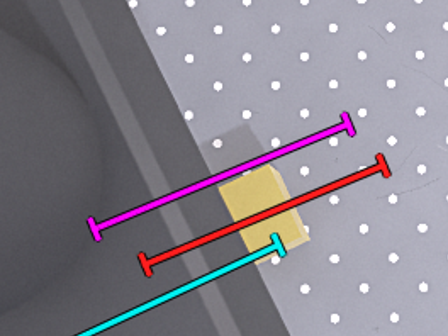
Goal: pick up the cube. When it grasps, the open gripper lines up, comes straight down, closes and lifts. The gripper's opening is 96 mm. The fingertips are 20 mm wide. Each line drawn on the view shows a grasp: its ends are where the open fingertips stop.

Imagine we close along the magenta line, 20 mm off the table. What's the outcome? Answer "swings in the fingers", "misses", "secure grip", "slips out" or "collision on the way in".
secure grip
